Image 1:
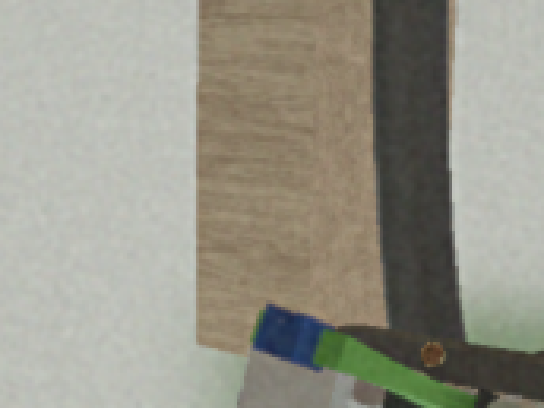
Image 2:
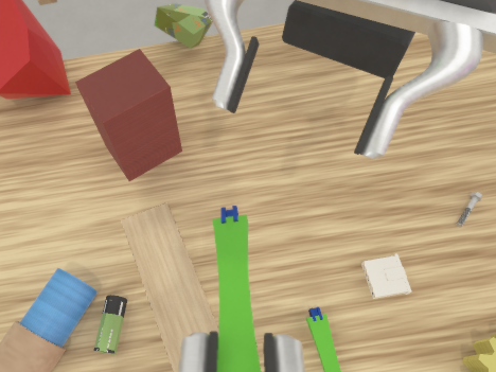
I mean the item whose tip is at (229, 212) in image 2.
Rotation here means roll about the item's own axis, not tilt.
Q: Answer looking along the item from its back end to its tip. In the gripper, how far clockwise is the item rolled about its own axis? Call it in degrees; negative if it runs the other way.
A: -7
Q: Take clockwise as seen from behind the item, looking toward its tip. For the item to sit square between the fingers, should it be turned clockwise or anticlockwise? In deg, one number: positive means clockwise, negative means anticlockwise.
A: +7
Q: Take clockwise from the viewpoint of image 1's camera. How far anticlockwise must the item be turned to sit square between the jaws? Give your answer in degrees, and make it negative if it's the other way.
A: +7
